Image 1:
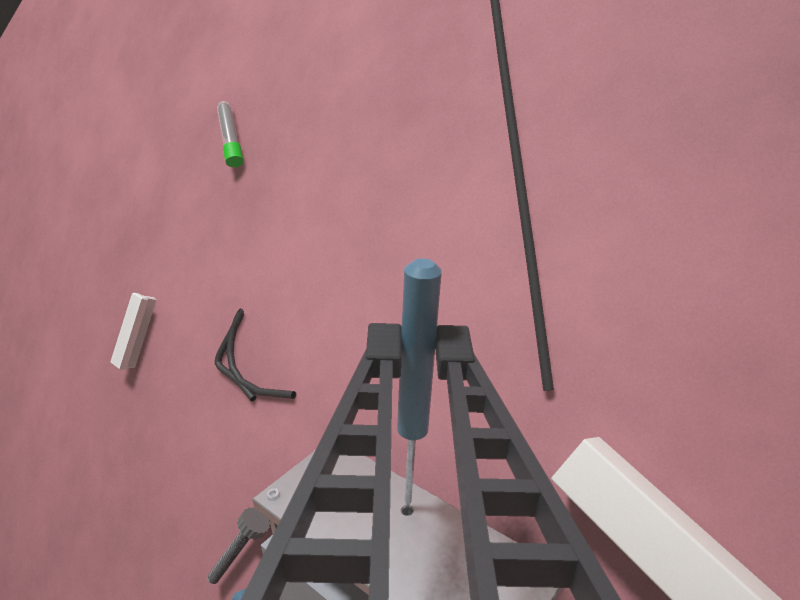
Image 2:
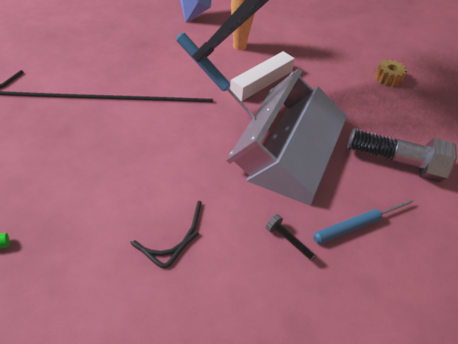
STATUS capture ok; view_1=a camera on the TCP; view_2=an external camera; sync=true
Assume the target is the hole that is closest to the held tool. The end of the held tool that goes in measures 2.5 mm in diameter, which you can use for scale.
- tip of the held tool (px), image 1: (407, 507)
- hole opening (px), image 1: (407, 510)
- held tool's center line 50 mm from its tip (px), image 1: (414, 397)
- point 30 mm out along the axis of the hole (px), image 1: (401, 443)
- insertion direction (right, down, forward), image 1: [0.07, 0.89, 0.46]
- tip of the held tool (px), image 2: (255, 119)
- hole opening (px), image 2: (256, 118)
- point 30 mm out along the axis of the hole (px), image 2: (231, 94)
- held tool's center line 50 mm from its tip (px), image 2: (216, 75)
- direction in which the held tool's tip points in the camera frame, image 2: [0.68, 0.72, 0.14]
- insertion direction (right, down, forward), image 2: [0.72, 0.65, 0.23]
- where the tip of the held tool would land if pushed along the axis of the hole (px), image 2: (255, 119)
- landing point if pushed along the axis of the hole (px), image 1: (407, 508)
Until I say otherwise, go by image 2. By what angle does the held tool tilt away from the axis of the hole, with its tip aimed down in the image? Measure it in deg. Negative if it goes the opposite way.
3.8
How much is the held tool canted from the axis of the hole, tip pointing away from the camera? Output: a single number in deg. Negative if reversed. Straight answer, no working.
-5.7
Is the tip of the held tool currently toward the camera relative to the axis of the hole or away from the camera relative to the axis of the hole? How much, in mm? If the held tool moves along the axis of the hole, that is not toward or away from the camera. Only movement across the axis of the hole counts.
away, 0.1 mm
